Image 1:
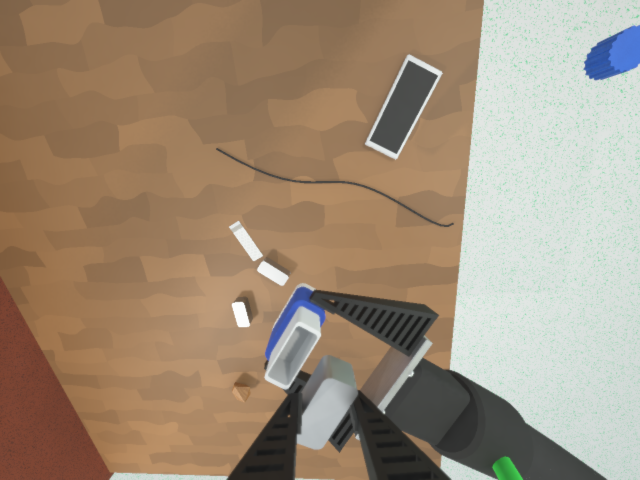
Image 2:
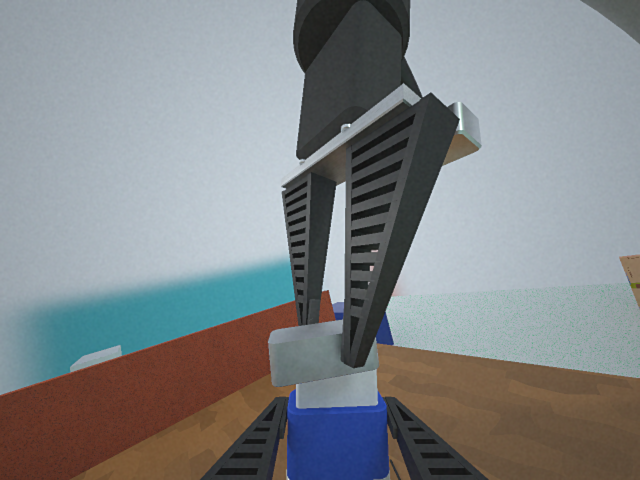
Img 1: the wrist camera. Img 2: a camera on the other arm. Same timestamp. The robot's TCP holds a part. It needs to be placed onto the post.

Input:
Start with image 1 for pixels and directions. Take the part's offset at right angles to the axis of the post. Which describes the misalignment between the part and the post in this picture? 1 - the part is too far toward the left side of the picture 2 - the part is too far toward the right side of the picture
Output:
2
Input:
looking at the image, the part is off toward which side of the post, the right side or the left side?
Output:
the right side
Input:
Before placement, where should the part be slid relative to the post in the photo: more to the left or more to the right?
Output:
It should be slid more to the left.
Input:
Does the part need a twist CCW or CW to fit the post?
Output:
It needs a 4° twist CW.
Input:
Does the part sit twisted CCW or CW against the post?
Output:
It sits twisted 4° CCW.
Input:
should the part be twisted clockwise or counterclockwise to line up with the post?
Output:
clockwise
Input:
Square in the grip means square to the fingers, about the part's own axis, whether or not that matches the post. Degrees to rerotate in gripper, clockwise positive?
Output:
-27°
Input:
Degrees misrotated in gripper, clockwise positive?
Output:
+27°
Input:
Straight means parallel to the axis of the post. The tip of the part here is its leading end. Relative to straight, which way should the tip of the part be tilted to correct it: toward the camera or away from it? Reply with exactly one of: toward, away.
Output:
away
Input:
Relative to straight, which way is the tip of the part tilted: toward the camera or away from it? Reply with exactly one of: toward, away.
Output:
toward
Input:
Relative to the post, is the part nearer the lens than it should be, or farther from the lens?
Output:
Farther
